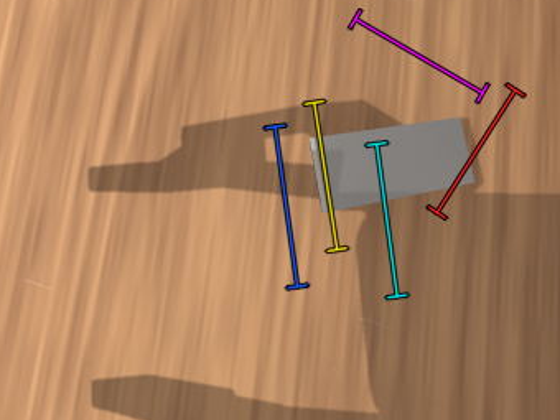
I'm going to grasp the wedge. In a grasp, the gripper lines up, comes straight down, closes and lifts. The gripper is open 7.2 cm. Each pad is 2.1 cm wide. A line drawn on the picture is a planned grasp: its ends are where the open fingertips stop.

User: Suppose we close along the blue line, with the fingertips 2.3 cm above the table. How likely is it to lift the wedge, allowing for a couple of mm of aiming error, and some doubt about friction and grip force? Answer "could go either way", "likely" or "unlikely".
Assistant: unlikely
